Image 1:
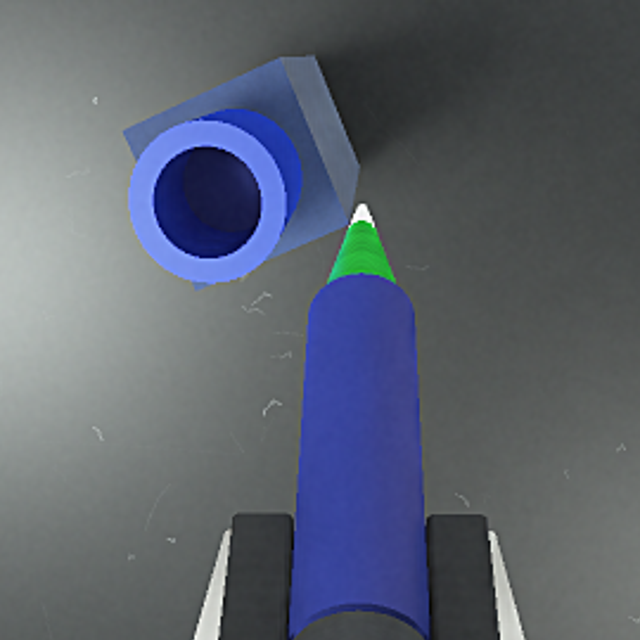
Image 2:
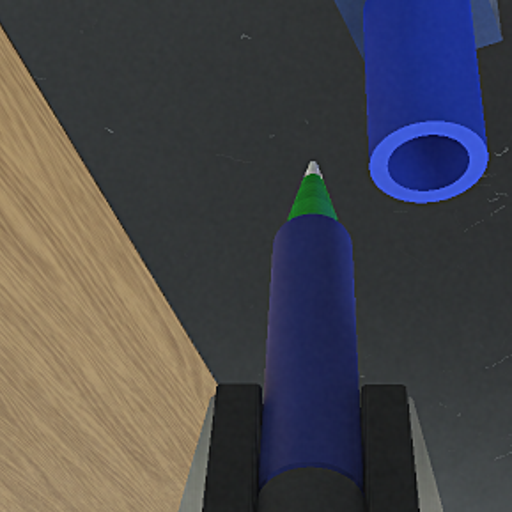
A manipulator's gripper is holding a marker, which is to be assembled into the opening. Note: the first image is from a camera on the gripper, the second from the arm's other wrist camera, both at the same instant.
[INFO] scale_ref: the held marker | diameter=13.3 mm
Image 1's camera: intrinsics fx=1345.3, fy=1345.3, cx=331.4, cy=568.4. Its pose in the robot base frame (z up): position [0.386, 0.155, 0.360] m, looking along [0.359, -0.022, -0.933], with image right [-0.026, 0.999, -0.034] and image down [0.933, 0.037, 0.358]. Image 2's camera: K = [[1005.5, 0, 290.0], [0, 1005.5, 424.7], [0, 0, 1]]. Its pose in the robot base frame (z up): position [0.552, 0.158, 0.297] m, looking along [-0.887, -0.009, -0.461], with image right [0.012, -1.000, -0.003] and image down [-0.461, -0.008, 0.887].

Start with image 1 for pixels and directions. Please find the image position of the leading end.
(362, 208)
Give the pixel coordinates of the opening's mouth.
(207, 203)
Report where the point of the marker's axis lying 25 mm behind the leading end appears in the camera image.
(361, 300)
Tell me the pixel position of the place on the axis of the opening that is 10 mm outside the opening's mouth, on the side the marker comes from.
(198, 211)
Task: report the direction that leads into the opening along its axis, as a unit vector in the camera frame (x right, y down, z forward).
[0.03, -0.36, 0.93]
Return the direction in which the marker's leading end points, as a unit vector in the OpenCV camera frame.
[0.02, -0.67, 0.75]
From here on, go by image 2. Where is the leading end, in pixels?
(313, 164)
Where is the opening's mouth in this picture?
(428, 164)
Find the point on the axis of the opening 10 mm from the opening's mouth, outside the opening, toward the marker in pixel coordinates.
(431, 205)
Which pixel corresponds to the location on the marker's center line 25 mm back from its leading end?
(312, 233)
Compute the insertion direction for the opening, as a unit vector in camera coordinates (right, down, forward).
[0.00, -0.89, 0.46]
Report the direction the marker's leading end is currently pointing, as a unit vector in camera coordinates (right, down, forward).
[0.02, -0.67, 0.75]
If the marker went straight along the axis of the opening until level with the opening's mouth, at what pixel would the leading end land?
(313, 162)
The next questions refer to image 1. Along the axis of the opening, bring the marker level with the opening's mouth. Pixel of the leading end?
(362, 208)
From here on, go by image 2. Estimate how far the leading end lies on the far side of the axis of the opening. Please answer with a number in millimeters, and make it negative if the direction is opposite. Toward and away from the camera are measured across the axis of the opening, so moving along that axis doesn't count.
-2.5
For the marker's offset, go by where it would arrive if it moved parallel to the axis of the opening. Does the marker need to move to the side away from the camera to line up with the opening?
Yes
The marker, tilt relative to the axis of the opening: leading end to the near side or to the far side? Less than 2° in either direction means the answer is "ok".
Far side
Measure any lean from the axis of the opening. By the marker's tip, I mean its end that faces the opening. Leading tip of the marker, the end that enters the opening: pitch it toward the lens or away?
Toward the lens
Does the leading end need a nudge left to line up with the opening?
No
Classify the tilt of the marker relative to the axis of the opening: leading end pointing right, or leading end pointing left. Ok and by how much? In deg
1.1° left
